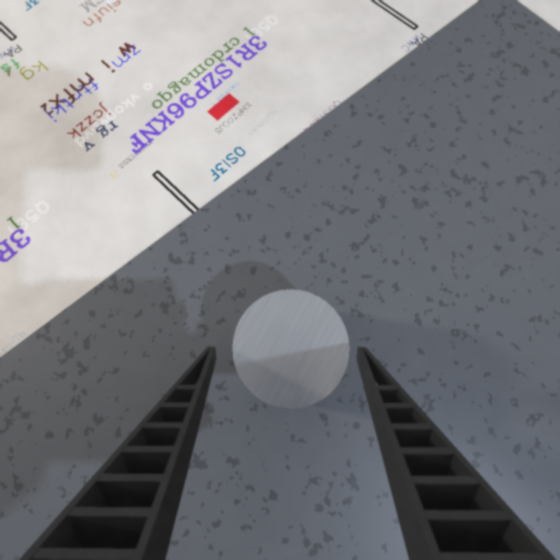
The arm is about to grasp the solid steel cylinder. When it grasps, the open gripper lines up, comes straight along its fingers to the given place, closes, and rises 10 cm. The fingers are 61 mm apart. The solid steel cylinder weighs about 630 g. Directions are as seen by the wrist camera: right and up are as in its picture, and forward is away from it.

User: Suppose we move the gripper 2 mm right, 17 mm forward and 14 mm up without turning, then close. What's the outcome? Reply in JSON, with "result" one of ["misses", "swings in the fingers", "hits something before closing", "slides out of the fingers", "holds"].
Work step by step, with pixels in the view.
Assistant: Open fingertips: (227, 316) and (354, 316)
Their height above the table: 28 mm
Way in: clear.
The fingers overlap it by 17 mm from their tips.
Width at the pads: 50 mm
Once gripped, the pads press on it head-on.
Weight: about 630 g
Center of mass: (290, 348)
The pads can hold that.
Answer: {"result": "holds"}

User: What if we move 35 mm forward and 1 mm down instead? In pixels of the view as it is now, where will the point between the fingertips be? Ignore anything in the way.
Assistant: (284, 341)

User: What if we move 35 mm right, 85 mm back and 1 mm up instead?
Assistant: (489, 449)
